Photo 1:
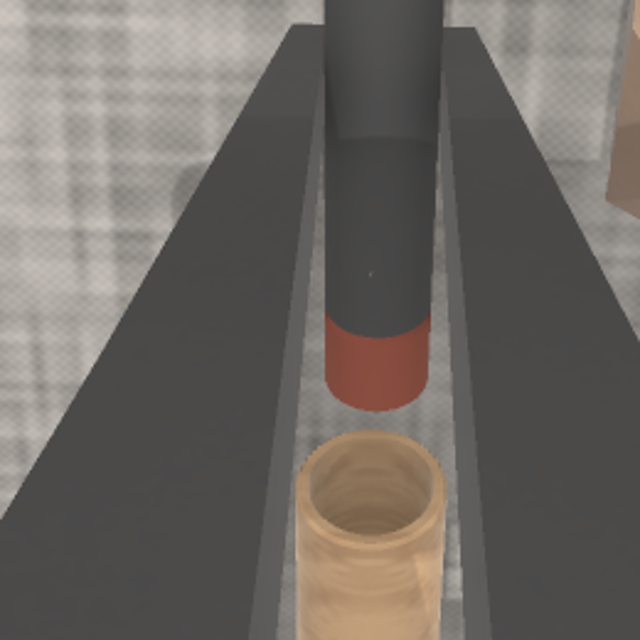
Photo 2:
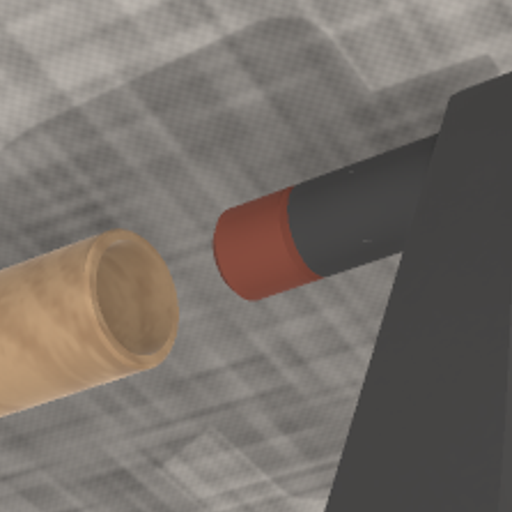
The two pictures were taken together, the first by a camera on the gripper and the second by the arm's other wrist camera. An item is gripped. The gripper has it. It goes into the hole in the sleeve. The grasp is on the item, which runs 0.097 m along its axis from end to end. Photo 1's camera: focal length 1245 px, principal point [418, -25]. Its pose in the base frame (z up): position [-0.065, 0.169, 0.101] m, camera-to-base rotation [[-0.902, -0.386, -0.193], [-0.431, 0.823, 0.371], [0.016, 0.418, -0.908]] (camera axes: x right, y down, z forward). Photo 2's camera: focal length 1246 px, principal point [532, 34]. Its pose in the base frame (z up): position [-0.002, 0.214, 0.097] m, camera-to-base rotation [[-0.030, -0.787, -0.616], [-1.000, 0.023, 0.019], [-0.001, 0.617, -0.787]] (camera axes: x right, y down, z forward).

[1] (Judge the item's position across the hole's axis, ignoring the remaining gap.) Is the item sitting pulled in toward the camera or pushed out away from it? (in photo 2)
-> Pushed out away from the camera, 1 mm.

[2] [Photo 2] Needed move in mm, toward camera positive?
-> 1 mm
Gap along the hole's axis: 12 mm
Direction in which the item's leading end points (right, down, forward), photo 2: [-0.90, 0.34, 0.27]
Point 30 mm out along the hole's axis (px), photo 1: [376, 237]

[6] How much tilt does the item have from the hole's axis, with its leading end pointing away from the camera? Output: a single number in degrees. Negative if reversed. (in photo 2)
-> 0
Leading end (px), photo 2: [235, 257]
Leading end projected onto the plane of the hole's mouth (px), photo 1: [374, 474]
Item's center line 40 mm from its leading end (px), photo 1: [384, 11]
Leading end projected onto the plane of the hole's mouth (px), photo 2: [140, 290]
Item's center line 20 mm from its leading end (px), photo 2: [402, 198]
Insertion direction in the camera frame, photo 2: [-0.90, 0.34, 0.27]
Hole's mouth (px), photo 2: [136, 296]
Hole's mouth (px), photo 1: [371, 483]
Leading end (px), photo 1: [376, 381]

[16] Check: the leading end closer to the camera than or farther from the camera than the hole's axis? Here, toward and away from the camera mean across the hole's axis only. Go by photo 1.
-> Farther
